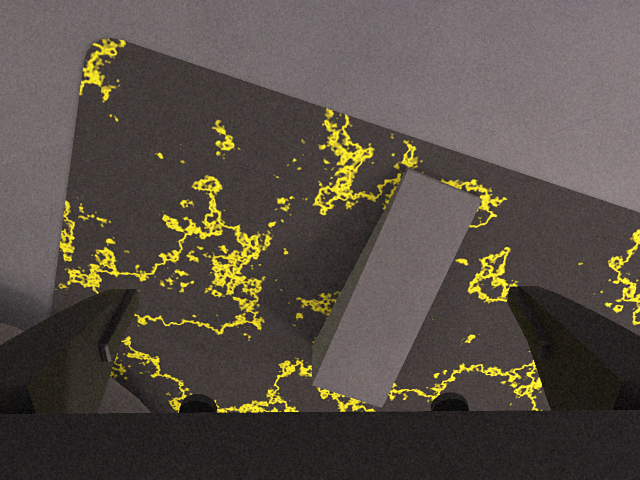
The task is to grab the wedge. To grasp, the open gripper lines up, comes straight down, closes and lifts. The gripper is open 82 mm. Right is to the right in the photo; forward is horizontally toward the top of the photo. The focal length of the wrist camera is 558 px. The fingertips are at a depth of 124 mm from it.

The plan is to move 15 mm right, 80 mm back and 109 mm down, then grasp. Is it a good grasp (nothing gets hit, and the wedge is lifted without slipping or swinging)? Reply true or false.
true

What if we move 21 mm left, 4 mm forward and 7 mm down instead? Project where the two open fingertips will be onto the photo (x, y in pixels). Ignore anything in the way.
[54, 262] and [410, 259]

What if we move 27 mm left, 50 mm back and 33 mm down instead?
[109, 369] and [367, 367]

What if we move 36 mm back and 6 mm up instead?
[154, 434] and [491, 432]
